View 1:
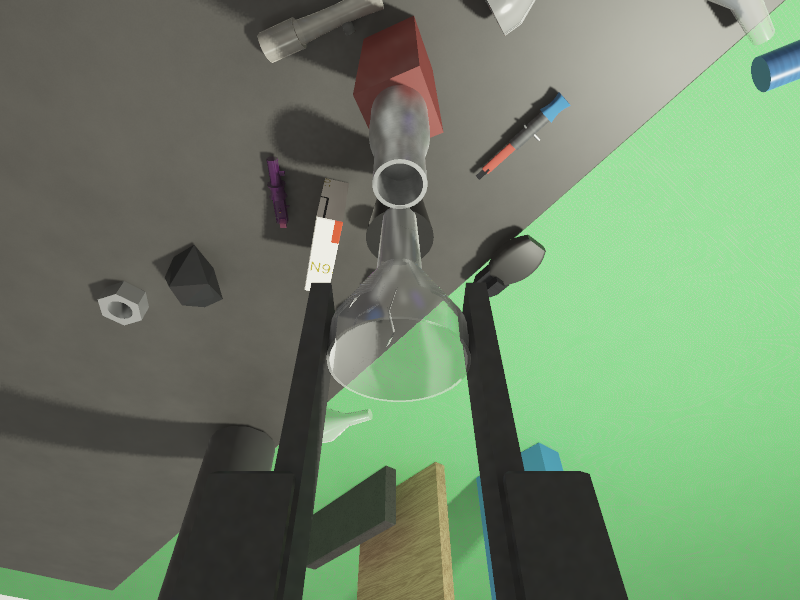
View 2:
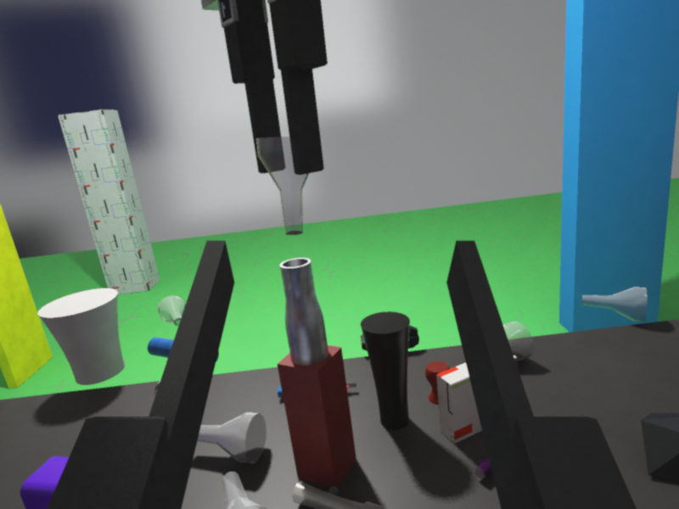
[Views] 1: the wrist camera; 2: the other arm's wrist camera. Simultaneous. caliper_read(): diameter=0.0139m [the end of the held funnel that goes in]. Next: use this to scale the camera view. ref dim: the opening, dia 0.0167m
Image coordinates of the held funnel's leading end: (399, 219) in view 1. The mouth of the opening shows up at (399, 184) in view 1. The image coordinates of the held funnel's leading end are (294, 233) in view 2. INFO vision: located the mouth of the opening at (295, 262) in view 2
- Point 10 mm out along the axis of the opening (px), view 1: (400, 199)
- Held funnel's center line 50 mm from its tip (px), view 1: (398, 336)
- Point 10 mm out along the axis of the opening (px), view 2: (292, 247)
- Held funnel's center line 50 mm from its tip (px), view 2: (288, 151)
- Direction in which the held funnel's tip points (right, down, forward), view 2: [0.05, 0.97, 0.24]
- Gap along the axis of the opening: 19.0 mm
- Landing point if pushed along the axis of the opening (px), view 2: (298, 261)
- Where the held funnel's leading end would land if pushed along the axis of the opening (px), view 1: (399, 190)
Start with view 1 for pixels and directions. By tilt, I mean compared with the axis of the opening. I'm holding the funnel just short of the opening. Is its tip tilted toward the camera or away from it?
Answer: Toward the camera.
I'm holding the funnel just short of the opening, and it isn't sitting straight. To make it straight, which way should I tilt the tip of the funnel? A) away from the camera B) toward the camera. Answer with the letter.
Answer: A
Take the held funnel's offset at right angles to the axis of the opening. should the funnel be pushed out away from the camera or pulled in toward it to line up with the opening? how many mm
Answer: pulled in toward the camera, 2.4 mm
